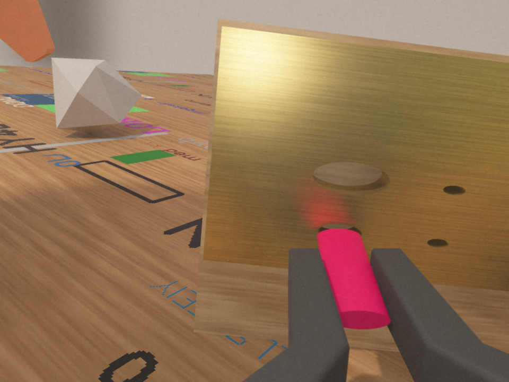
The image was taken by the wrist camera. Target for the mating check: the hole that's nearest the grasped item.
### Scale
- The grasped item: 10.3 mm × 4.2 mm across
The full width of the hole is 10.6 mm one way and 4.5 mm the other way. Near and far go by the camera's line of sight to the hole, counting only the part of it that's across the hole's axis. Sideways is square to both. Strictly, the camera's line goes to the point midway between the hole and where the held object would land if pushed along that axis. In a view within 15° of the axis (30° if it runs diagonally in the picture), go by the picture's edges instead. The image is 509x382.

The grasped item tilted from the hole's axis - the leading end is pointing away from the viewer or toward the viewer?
toward
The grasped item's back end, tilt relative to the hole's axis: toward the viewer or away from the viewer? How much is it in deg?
2.8° away
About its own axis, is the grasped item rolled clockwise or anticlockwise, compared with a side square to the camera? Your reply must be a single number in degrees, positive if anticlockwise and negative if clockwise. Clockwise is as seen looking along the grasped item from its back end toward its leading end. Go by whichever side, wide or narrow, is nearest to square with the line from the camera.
-16.9
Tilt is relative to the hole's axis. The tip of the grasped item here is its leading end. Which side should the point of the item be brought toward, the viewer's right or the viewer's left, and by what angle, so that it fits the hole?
The viewer's left, 5.3°
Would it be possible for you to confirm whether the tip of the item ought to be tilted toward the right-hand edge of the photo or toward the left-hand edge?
It ought to be tilted toward the left-hand edge.
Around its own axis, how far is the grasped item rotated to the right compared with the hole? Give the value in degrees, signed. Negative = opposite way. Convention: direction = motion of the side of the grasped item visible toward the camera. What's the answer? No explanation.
-6.7
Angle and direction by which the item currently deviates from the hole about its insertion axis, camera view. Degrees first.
6.7° counterclockwise
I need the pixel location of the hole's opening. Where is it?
[340, 232]
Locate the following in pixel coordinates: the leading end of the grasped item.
[338, 236]
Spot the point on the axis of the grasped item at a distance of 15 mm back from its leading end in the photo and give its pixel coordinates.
[348, 275]
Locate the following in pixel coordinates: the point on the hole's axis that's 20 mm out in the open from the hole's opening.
[361, 278]
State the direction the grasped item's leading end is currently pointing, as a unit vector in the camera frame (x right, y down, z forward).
[0.06, -0.42, 0.91]
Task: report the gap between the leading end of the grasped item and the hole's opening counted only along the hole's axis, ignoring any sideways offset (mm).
1.8
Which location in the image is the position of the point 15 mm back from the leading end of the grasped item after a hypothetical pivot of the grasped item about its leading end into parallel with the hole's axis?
[354, 270]
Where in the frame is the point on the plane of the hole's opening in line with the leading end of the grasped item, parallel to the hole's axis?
[337, 233]
